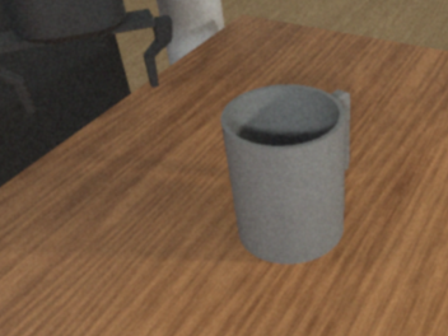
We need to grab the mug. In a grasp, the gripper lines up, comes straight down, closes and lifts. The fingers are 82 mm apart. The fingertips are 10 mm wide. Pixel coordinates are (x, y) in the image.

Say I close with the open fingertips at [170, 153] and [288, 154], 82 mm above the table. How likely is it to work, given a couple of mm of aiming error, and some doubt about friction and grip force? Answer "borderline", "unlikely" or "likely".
borderline
